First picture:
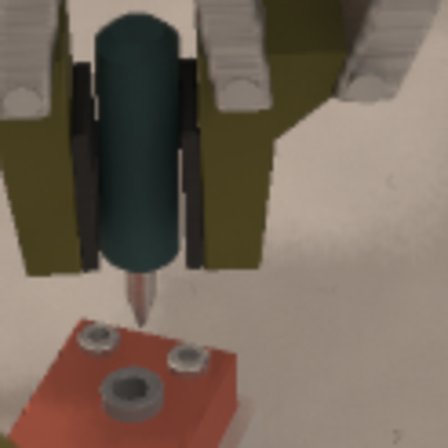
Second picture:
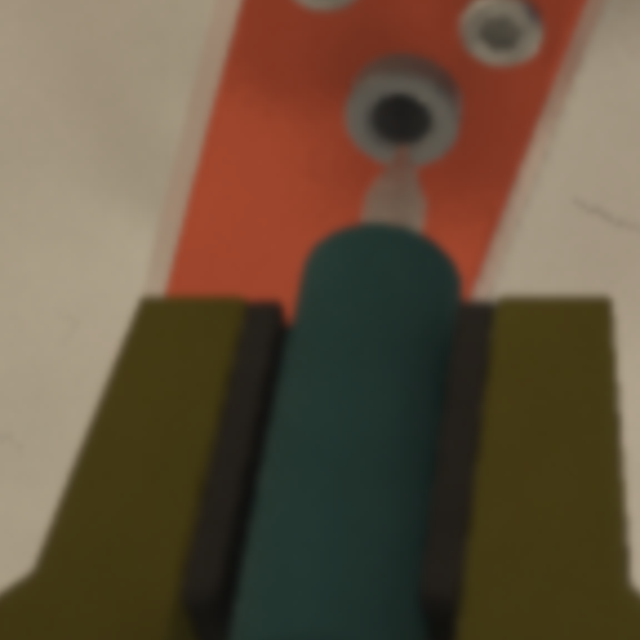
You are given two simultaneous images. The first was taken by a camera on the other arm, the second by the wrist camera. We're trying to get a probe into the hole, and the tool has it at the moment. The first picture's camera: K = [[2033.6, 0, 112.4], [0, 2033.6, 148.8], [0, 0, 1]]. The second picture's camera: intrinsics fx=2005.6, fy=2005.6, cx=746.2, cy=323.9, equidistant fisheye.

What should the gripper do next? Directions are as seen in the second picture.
Swing the probe's tail end 3° to the left, pivoting on its tip. Shift the probe 0.7 mm to the left and 3.6 mm away from the viewer. Then push it straight in.
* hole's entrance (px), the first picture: [131, 386]
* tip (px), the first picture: [141, 327]
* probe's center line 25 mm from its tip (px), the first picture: [139, 190]
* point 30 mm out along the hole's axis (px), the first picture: [121, 220]
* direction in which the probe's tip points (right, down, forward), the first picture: [0.02, 0.78, 0.62]
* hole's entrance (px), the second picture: [400, 122]
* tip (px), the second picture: [403, 148]
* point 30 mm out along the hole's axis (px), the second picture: [338, 379]
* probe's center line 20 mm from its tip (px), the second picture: [374, 334]
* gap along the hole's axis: 8.2 mm
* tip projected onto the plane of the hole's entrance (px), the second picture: [418, 87]
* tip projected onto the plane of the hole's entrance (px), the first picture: [143, 370]
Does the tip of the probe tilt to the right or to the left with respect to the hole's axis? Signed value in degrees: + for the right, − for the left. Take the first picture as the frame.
-2
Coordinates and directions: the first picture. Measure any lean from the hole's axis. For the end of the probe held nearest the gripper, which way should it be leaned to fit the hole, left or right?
left
